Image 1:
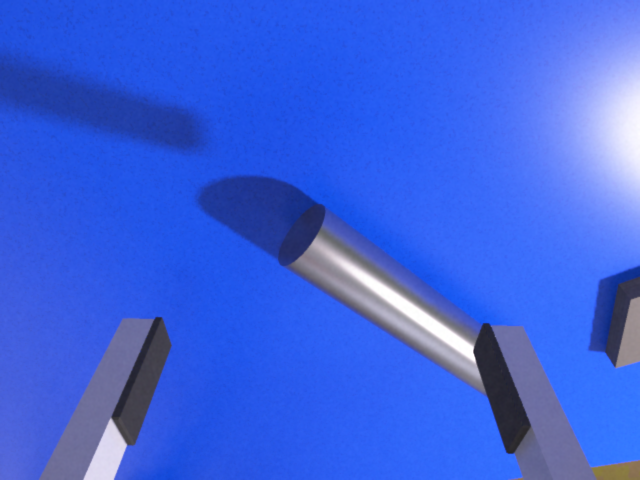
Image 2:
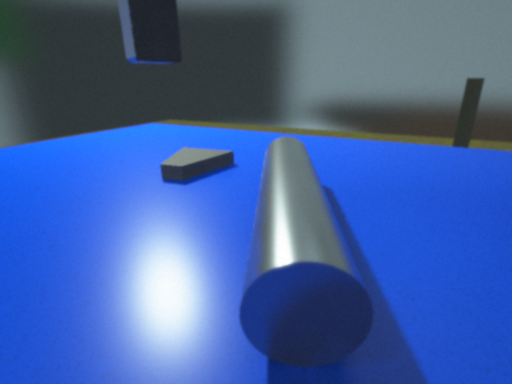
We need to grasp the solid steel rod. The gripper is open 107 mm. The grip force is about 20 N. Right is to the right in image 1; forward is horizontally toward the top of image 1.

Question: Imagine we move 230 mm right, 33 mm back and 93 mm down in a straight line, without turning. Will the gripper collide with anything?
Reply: Yes.
